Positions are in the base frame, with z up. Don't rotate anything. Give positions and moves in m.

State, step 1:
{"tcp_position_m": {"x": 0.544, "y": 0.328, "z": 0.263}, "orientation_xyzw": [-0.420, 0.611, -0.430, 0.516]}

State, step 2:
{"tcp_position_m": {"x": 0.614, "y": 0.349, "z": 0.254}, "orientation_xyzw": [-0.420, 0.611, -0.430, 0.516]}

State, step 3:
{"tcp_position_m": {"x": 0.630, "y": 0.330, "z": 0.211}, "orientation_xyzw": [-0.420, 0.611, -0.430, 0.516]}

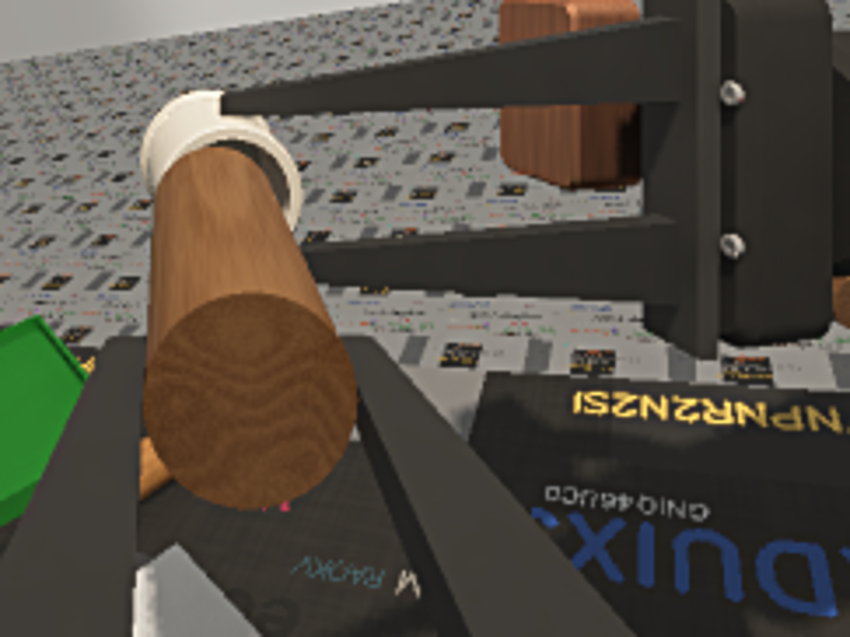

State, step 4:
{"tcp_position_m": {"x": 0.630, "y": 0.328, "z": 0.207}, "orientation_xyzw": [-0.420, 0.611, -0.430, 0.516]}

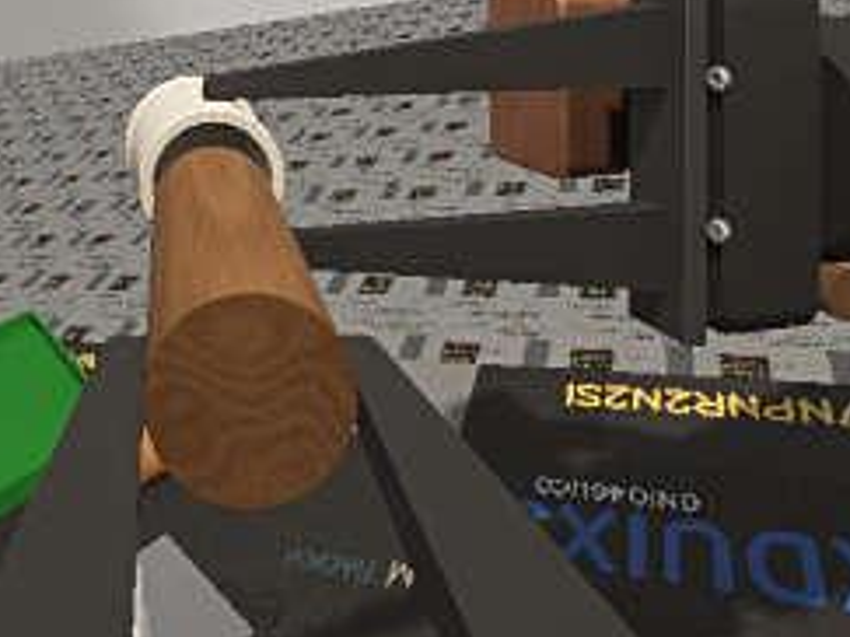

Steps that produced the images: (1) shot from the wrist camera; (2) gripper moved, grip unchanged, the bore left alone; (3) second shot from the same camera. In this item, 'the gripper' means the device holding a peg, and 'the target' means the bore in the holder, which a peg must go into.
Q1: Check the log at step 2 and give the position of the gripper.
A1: {"x": 0.614, "y": 0.349, "z": 0.254}
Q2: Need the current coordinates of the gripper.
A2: {"x": 0.630, "y": 0.328, "z": 0.207}
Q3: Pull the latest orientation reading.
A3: [-0.420, 0.611, -0.430, 0.516]
